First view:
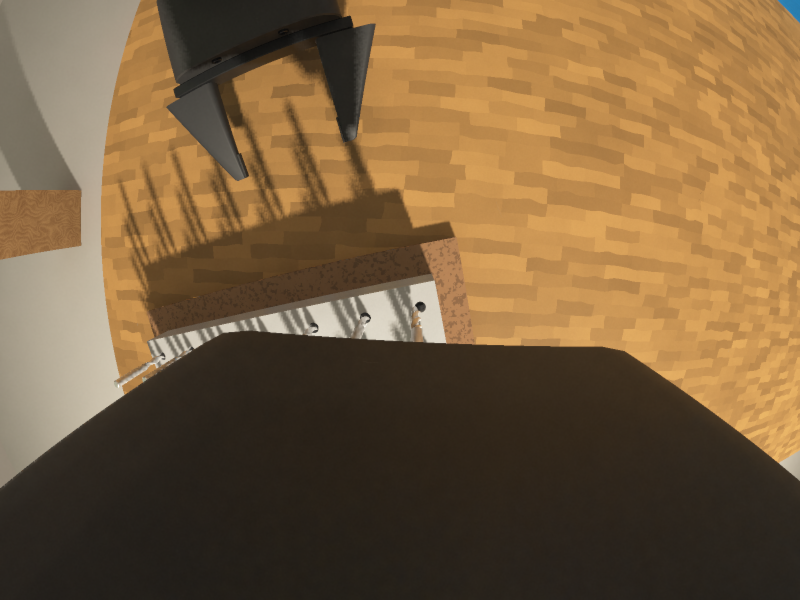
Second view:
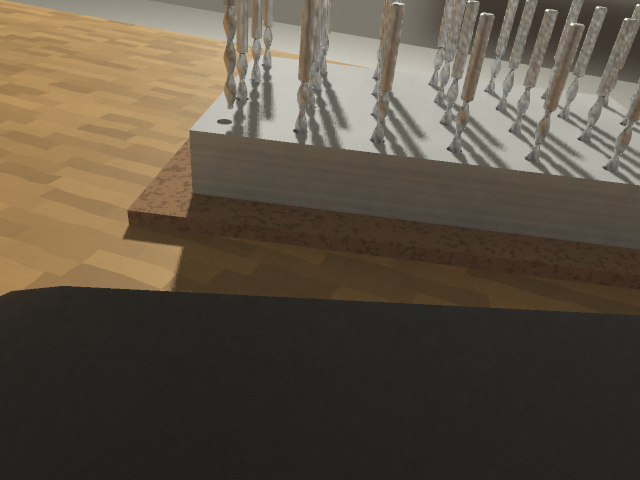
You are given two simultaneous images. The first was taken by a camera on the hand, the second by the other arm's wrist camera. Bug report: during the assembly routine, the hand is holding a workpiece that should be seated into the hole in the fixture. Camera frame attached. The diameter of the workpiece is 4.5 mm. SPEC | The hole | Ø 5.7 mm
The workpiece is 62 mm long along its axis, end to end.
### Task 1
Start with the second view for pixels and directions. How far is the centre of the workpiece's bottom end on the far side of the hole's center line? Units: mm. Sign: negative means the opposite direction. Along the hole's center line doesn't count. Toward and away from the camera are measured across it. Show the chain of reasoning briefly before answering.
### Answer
The second view: leading end at (230, 107), hole at (224, 121)
The first view: leading end at (415, 310), hole at (420, 307)
Let g be the gap along the axis, d the offset away from the second view's camera, and s the offset to the right in the second view
s ≈ 2.1 mm
In the second view it looks 5.1 mm out along the axis: 0.94 g + 0.35 d = 5.1
In the first view it looks 1.3 mm out along the axis: 0.24 g + 0.91 d + 0.33 s = 1.3
Solving: g = 5.7 mm, d = -0.8 mm
So: -0.8

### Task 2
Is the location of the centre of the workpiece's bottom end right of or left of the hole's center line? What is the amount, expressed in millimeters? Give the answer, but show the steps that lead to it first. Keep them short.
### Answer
Leading end at (230, 107), hole at (224, 121)
Gap along the axis ≈ 5.8 mm
Pushed straight in, it lands at (230, 122)
Its miss has a component of 5.9 px right
Scale that way ≈ 2.76 px/mm
Offset = 5.9 / 2.76 = 2.1 mm
So: Right, 2.1 mm
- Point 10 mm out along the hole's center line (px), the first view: (420, 312)
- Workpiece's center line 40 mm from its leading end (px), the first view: (416, 336)
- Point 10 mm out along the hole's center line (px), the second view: (224, 95)
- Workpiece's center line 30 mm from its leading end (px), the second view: (229, 19)
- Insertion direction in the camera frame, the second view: [-0.09, 0.84, 0.54]
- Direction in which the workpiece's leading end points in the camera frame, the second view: [-0.09, 0.84, 0.54]
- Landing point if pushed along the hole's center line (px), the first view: (415, 307)
